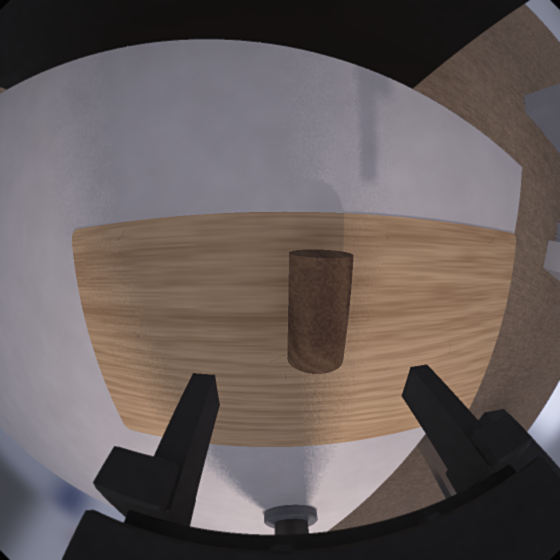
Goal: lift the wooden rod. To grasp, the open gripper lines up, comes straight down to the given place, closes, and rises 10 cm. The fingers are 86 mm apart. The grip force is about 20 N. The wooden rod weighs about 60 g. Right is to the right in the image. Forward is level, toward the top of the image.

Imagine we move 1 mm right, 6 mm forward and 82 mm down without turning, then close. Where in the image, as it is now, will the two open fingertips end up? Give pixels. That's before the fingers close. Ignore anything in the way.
(242, 309) and (357, 308)

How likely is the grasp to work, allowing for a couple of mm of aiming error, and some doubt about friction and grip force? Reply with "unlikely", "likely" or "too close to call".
likely

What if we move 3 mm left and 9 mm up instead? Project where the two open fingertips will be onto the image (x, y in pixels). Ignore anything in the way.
(207, 401) and (407, 392)
